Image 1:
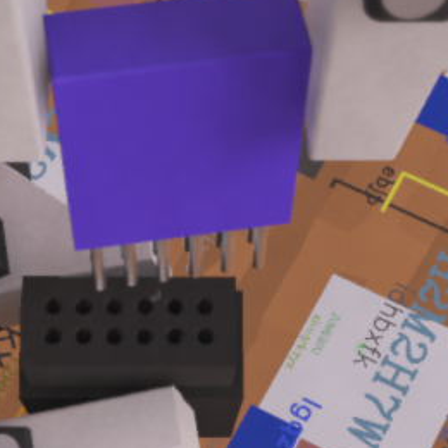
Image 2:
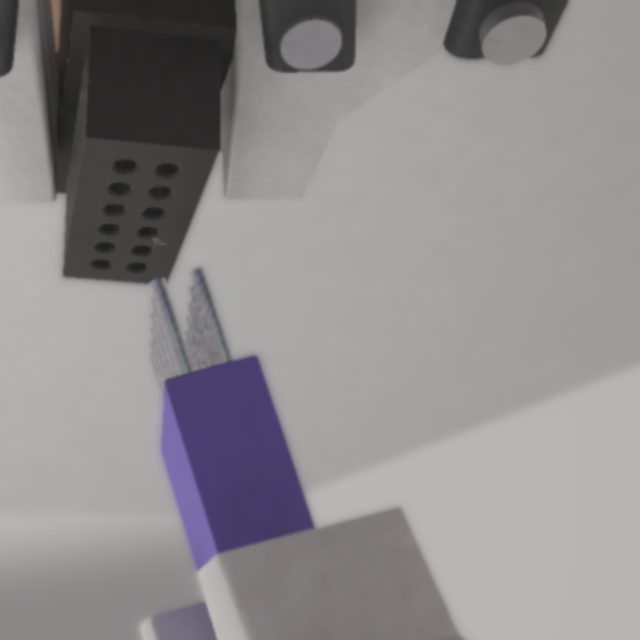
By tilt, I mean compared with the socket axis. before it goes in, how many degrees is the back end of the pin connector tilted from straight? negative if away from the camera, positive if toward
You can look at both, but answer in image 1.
-18°

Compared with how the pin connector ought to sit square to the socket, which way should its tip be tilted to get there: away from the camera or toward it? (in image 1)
Away from the camera

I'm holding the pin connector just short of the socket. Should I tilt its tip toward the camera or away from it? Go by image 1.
Away from the camera.

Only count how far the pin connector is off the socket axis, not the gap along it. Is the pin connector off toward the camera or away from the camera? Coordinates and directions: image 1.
away from the camera

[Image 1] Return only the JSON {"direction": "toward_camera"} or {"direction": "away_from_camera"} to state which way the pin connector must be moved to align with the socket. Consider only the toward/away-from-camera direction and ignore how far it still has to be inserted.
{"direction": "toward_camera"}

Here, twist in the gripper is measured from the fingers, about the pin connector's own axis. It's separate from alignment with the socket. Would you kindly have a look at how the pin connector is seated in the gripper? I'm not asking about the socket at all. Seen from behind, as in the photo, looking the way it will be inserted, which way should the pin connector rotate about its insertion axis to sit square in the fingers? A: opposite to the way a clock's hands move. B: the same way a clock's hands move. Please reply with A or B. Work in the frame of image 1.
B

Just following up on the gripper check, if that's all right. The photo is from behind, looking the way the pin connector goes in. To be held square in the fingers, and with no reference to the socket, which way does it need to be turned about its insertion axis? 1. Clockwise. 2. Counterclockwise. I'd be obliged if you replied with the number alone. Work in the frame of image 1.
1

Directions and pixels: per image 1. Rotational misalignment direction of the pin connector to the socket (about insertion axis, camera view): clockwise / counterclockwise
counterclockwise

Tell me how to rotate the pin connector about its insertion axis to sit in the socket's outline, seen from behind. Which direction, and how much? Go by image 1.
Clockwise, 9 degrees

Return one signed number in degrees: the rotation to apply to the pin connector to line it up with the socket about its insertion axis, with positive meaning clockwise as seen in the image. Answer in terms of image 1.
9

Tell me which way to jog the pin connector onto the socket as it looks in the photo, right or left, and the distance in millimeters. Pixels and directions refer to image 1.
Left, 5.6 millimeters

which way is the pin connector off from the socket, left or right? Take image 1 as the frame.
right

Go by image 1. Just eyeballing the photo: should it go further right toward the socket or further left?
It should go further left.
